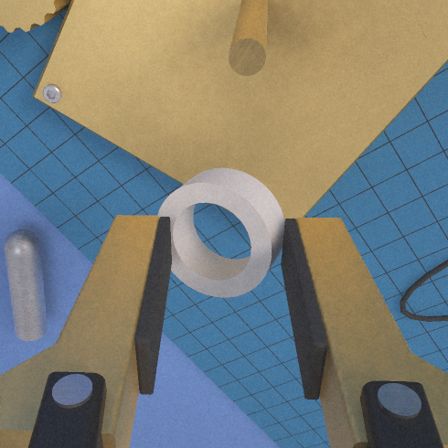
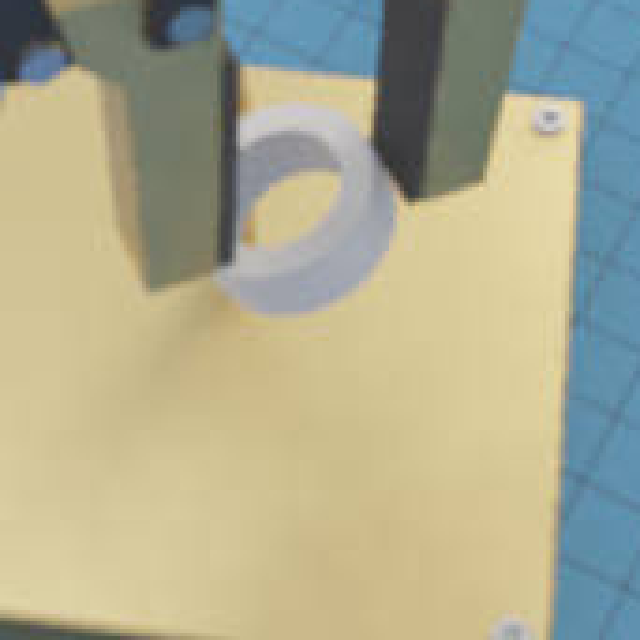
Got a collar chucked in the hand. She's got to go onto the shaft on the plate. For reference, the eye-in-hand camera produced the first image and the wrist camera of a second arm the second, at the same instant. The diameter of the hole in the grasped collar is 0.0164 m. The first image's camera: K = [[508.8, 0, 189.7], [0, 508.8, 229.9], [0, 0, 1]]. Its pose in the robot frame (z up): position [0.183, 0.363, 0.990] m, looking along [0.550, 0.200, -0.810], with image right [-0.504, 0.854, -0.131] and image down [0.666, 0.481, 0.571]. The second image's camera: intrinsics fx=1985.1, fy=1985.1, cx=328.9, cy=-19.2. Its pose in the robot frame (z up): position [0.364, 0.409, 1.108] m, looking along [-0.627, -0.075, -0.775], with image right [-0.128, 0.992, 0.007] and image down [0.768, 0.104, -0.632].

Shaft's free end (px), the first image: (247, 57)
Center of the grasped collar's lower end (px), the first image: (228, 223)
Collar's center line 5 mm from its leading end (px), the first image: (219, 233)
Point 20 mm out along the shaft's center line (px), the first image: (241, 95)
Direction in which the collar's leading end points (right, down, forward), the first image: [0.43, -0.39, 0.82]
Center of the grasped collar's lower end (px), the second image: (303, 229)
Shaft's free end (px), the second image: (223, 80)
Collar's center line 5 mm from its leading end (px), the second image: (289, 207)
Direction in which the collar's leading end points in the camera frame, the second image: [0.33, 0.61, 0.72]
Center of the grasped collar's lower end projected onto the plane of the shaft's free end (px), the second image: (303, 270)
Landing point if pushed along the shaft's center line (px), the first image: (231, 199)

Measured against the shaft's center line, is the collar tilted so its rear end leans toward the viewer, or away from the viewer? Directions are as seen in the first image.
Toward

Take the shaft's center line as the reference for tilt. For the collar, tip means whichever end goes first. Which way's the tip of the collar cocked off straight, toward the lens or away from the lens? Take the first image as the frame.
Away

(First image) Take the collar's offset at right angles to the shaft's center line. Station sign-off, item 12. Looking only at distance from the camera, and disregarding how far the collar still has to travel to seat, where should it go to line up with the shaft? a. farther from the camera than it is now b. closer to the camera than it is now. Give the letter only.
b

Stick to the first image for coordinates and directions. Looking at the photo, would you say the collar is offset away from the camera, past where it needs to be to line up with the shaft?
Yes
